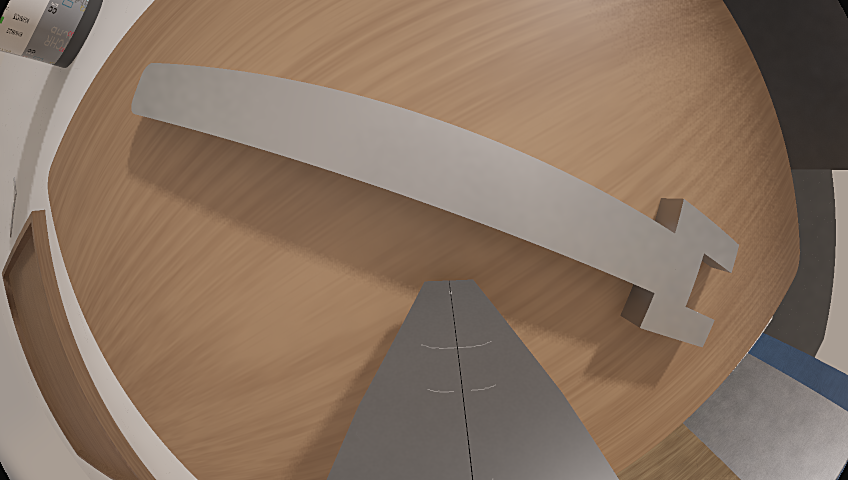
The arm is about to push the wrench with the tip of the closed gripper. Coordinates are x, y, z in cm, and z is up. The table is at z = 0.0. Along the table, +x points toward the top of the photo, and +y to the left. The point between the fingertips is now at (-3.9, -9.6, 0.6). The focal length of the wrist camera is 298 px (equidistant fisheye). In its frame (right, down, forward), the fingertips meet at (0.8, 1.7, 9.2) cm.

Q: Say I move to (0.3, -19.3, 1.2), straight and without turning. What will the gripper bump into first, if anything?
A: The wrench

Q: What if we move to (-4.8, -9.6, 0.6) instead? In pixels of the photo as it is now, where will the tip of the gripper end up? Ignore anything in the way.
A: (447, 322)
